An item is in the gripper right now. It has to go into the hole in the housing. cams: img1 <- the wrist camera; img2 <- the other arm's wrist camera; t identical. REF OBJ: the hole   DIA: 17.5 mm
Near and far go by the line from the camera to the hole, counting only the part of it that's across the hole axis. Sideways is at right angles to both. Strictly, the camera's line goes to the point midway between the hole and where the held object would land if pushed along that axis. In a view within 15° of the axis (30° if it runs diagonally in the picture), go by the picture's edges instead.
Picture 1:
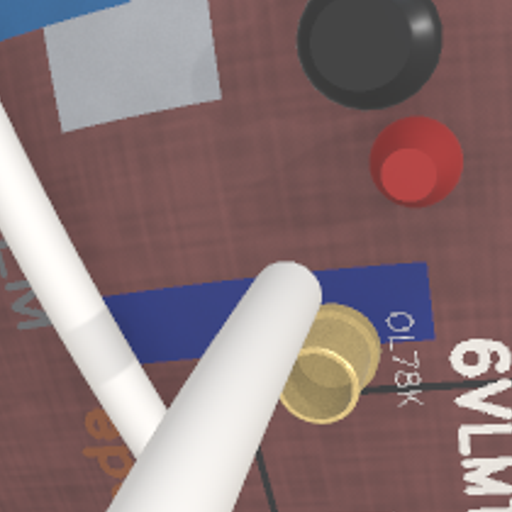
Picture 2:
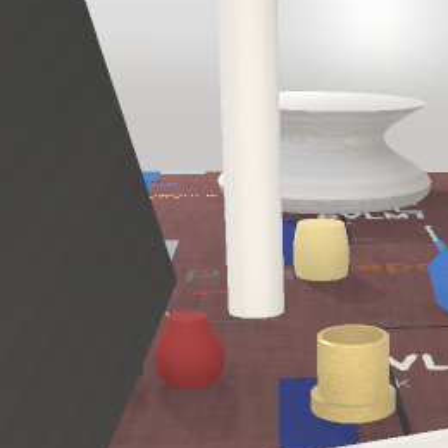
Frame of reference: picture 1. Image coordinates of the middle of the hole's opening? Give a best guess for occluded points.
[316, 387]
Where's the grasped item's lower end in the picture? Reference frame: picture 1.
[287, 294]
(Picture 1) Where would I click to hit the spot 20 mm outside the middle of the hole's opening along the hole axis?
[296, 431]
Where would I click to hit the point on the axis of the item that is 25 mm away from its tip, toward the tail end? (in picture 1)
[258, 345]
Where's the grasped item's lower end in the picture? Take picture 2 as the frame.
[256, 311]
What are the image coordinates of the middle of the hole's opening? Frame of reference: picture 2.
[353, 335]
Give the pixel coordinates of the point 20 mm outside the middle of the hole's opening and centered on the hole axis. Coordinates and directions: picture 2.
[352, 266]
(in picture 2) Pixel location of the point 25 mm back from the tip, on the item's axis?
[253, 221]
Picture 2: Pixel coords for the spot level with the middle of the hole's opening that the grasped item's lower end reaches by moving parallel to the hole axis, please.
[257, 337]
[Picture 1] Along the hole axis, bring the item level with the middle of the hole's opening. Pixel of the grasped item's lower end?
[295, 282]
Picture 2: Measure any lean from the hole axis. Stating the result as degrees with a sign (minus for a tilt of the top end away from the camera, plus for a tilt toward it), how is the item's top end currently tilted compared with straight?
-2°
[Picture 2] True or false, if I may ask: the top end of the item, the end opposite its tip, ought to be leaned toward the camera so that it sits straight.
True
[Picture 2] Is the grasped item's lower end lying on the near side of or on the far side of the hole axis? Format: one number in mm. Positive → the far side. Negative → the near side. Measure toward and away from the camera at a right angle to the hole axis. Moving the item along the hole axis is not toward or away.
-0.7
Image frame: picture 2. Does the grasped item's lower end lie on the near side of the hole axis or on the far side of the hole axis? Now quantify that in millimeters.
0.7 mm to the near side
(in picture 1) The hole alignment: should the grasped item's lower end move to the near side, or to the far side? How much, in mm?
21.3 mm to the far side
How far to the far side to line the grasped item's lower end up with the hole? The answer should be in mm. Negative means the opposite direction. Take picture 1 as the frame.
21.3
